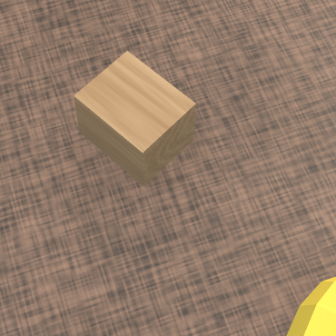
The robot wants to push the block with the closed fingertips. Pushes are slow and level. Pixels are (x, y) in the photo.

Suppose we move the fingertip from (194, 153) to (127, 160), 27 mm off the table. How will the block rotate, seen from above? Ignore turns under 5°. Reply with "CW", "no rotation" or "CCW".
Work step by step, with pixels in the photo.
In the photo, it goes mostly left.
The center of mass is at (135, 118). Projected to the push's height, it's at (135, 107).
The push's line passes below the center of mass.
Pushing left, below the center of mass, turns it clockwise.
Answer: CW
